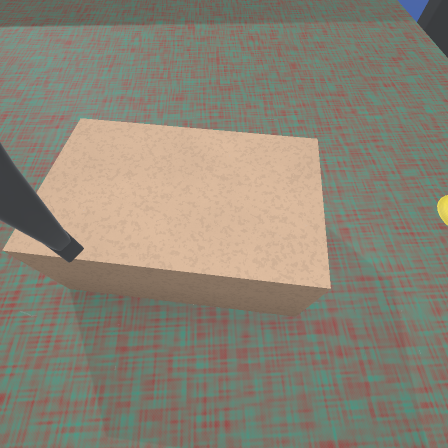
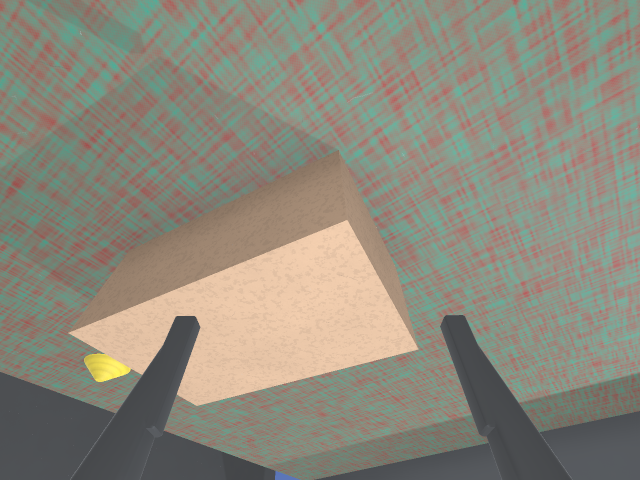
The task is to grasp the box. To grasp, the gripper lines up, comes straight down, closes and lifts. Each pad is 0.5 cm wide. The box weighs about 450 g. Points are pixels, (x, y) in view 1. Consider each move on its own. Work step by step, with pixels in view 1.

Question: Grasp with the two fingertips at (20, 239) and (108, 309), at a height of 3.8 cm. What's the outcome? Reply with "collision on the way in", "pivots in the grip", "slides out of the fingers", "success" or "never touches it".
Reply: Way in: clear.
The fingers overlap it by 4.1 cm from their tips.
They meet a corner or a slope.
That's too steep for friction to hold.
Answer: slides out of the fingers

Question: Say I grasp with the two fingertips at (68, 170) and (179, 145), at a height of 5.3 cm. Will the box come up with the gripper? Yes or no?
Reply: Way in: clear.
The fingers overlap it by 2.7 cm from their tips.
They meet a corner or a slope.
That's too steep for friction to hold.
Answer: No
